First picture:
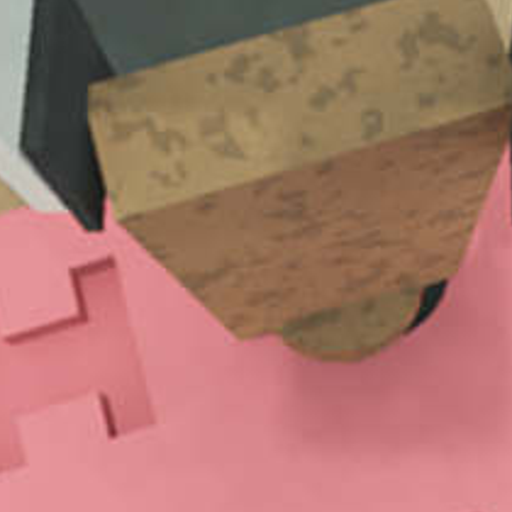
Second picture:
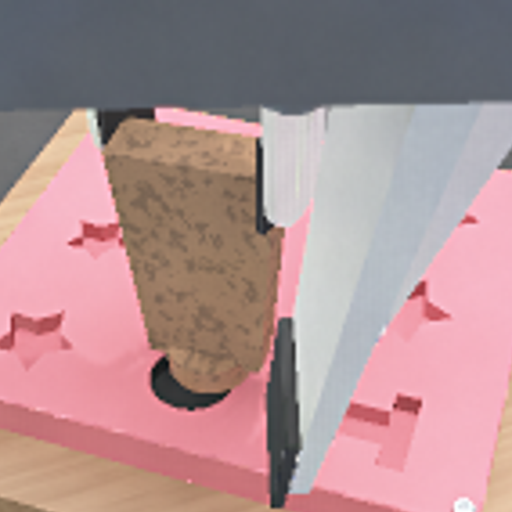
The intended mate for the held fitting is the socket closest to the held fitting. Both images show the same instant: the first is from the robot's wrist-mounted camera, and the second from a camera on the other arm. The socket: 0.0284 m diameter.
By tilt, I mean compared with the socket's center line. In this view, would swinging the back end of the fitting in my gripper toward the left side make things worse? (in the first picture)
No
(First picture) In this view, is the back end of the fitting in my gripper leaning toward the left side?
No
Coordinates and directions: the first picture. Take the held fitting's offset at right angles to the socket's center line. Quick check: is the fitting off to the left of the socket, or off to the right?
It's off to the left.
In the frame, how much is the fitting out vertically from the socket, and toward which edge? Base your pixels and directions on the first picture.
5 mm, toward the bottom edge
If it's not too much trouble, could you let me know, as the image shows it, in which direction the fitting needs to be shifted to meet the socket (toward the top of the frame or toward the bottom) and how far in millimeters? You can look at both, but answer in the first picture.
Toward the top of the frame, 5 mm
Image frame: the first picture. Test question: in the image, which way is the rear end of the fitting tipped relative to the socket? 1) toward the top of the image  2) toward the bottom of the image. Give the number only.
1
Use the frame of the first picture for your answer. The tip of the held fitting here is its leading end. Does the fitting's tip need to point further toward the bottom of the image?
No
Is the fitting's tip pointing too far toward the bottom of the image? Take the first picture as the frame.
Yes
